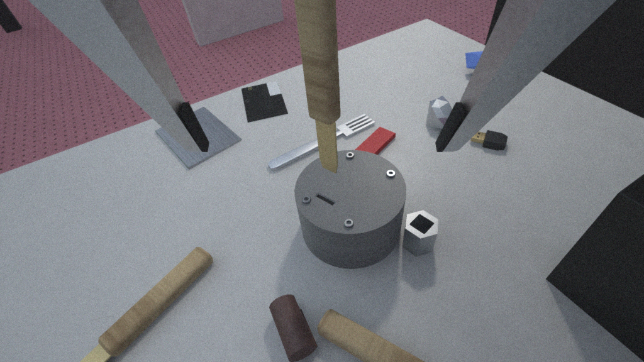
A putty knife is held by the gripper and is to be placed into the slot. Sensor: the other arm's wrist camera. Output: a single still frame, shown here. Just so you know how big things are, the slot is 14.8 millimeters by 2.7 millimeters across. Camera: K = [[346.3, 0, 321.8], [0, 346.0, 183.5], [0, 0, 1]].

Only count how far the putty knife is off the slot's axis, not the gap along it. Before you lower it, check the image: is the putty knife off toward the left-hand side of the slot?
No
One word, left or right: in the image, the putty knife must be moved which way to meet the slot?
left
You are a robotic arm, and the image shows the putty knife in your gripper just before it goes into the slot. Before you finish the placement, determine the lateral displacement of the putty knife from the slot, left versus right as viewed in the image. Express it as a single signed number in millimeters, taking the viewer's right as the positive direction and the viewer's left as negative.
+4.7 mm
